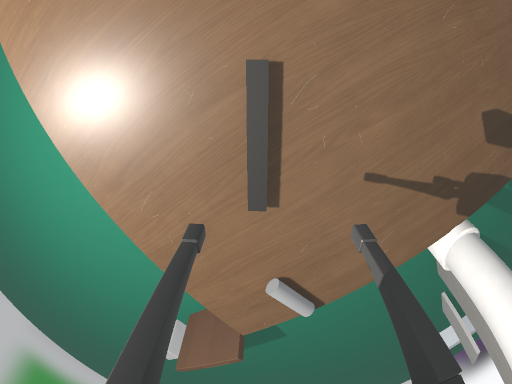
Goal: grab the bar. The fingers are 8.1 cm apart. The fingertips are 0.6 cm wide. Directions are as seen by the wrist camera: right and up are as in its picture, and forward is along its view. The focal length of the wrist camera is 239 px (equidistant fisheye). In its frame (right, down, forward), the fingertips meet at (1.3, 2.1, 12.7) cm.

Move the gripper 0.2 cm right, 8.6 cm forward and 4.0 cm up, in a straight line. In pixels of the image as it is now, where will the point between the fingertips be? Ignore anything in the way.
(273, 171)

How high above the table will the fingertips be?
4.5 cm

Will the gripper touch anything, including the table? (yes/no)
no

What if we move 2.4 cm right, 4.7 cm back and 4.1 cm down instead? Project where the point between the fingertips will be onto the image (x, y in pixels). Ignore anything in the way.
(345, 343)

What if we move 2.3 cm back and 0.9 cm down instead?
(284, 260)

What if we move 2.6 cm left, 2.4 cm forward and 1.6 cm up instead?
(234, 200)

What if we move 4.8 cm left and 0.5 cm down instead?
(191, 240)

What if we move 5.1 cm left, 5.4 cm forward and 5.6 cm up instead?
(206, 147)

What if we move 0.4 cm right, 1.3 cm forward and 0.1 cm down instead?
(283, 230)

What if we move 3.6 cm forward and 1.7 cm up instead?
(274, 197)

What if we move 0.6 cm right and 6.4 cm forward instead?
(279, 218)
